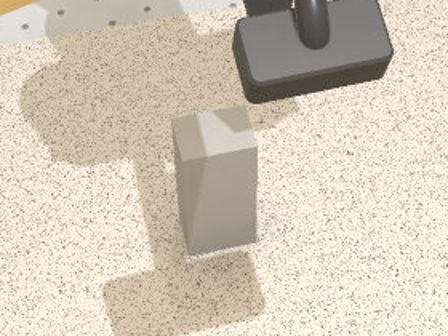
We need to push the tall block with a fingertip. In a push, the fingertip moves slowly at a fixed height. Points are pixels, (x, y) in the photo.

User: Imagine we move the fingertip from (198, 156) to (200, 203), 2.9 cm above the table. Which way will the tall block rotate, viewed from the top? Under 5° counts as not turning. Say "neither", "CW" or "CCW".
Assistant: CCW
